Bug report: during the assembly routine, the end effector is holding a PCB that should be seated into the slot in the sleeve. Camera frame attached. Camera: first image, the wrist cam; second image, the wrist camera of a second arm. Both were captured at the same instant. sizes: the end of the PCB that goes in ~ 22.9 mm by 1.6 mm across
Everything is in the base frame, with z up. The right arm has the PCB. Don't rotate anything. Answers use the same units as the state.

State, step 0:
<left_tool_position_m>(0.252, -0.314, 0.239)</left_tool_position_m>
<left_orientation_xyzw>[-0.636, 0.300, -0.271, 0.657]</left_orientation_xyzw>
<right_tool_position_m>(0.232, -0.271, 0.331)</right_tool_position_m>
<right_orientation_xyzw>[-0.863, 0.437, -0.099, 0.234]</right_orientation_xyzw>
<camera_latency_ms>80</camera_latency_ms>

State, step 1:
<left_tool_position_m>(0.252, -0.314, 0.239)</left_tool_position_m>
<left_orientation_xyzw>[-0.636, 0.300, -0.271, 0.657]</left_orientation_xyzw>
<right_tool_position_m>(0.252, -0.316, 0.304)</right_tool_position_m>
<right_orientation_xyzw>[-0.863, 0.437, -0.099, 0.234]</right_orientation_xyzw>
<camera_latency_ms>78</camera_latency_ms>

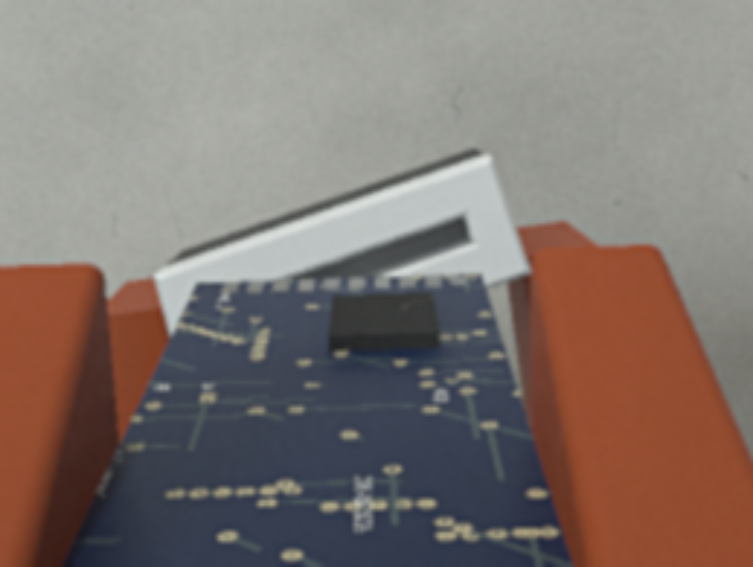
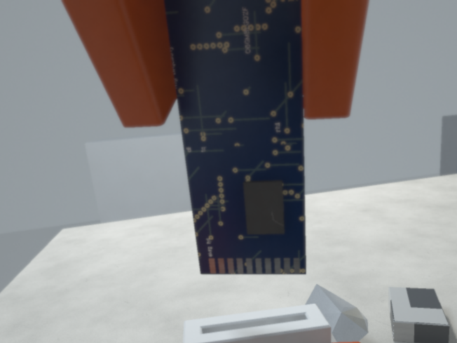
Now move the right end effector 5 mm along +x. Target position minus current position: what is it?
(0.005, 0.000, 0.000)
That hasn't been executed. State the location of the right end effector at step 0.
(0.232, -0.271, 0.331)
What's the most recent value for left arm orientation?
[-0.636, 0.300, -0.271, 0.657]
